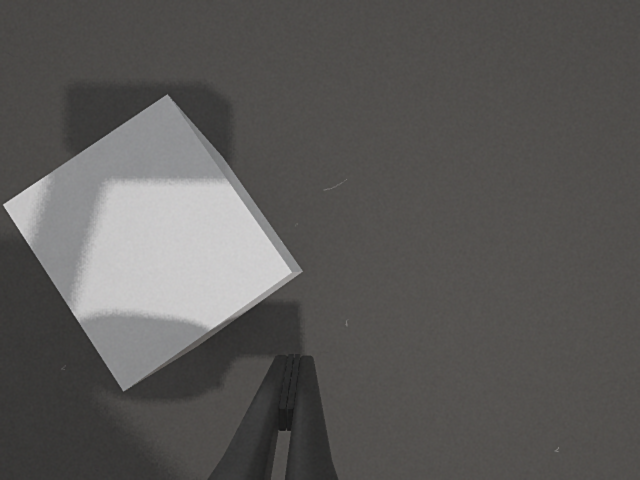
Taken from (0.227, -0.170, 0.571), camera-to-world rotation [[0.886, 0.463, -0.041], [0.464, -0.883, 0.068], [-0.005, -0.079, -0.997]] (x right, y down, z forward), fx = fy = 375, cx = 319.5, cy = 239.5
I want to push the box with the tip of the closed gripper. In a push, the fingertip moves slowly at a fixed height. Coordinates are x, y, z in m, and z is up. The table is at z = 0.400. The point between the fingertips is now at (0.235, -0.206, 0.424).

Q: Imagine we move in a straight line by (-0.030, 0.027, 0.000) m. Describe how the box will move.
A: It slides, and turns counterclockwise by about 15° (seen from above).
